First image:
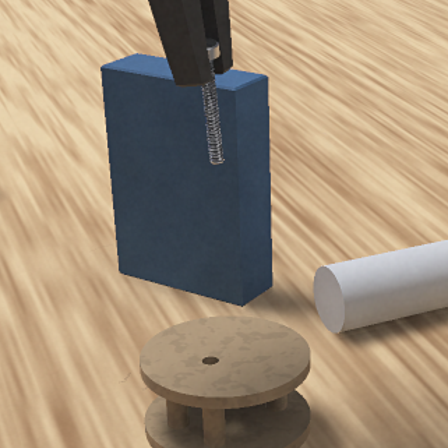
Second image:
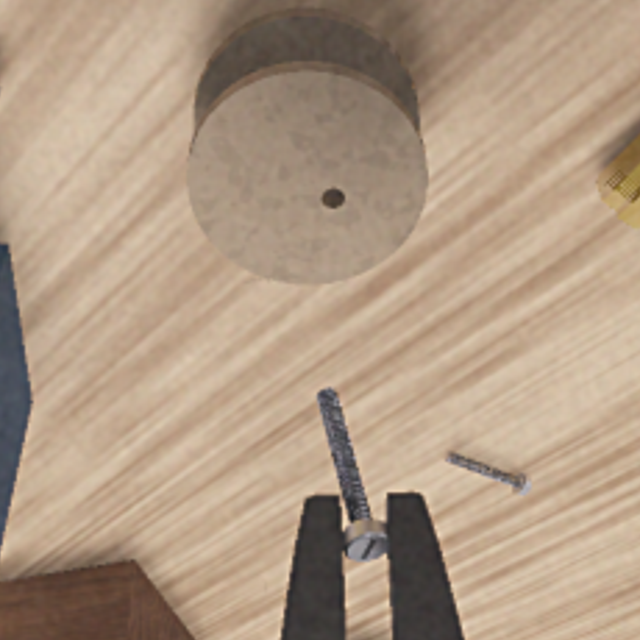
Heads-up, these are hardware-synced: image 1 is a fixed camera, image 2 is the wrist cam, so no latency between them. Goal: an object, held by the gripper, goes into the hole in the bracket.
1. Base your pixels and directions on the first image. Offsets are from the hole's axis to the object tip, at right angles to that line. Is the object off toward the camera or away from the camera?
away from the camera
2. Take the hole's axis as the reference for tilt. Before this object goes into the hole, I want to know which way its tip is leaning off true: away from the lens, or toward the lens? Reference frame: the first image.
Away from the lens
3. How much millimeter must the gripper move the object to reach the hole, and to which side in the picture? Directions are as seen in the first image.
3.5 mm to the left
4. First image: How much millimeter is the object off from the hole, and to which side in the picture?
3.5 mm to the right
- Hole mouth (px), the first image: (210, 360)
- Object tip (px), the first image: (216, 161)
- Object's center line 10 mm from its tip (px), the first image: (212, 117)
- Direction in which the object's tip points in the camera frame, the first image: [0.04, 0.78, 0.63]
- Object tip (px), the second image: (326, 394)
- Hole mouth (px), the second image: (333, 198)
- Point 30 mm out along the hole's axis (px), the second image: (339, 322)
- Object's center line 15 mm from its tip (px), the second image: (349, 479)
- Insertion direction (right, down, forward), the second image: [-0.03, -0.81, 0.58]
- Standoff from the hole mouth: 4.70 cm
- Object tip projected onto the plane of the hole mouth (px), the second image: (319, 184)
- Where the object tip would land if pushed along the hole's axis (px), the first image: (225, 358)
